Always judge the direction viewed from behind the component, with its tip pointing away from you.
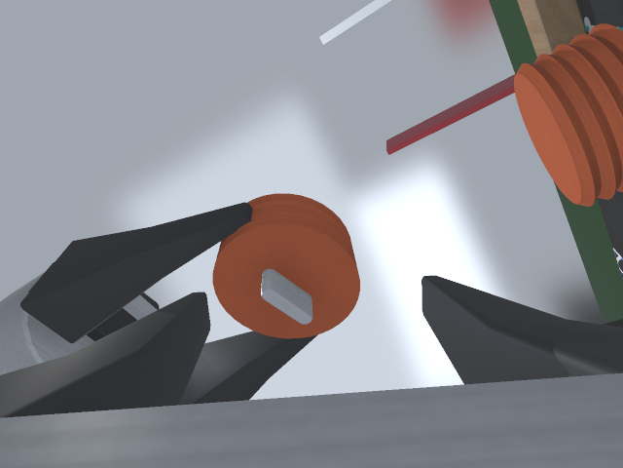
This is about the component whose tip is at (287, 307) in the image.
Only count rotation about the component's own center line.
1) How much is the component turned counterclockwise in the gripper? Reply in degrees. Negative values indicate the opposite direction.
-14.4
